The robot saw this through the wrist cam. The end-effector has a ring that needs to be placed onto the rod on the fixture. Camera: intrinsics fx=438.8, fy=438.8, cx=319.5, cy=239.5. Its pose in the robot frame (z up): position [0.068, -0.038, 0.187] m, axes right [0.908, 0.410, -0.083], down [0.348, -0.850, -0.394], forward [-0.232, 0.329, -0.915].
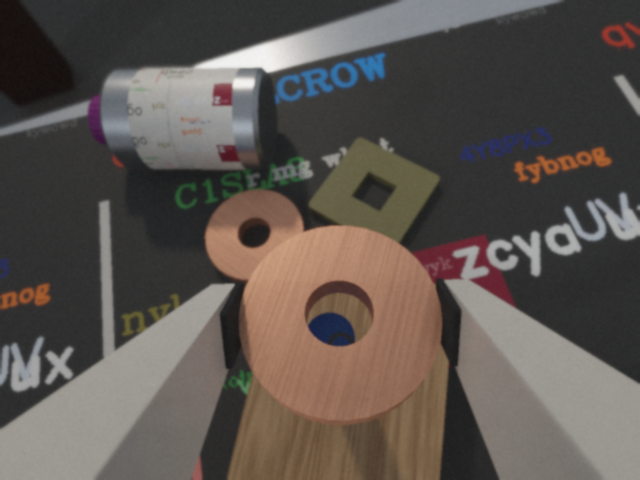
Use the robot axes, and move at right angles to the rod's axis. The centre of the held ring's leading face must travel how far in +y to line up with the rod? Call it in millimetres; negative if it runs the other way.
-3.3

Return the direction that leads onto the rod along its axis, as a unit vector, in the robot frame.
[0.00, 0.00, -1.00]

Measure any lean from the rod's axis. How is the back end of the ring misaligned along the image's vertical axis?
Tilted up

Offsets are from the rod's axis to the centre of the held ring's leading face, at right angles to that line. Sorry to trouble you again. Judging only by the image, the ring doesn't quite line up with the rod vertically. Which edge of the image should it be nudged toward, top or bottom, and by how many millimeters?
Bottom, 2.5 mm

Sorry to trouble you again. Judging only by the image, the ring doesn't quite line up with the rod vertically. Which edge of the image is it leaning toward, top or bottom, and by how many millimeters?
Top, 2.5 mm

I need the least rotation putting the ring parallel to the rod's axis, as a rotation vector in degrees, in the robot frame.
[6, 1, 0]

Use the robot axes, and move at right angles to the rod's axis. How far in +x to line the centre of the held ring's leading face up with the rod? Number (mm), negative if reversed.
-1.4
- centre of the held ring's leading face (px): (339, 323)
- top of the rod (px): (329, 337)
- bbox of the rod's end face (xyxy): [304, 312, 354, 362]
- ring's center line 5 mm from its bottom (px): (339, 316)
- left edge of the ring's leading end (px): (246, 324)
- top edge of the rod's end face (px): (329, 312)
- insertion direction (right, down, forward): [0.08, 0.39, 0.92]
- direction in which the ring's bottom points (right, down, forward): [0.05, 0.49, 0.87]

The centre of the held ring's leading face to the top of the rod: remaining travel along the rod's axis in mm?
Can't tell exactly when looking along the axis: roughly 2 to 14 mm. A look from the side would settle it.
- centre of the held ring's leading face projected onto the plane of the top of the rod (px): (340, 326)
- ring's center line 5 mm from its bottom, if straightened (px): (338, 318)
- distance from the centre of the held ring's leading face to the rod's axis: 3.6 mm
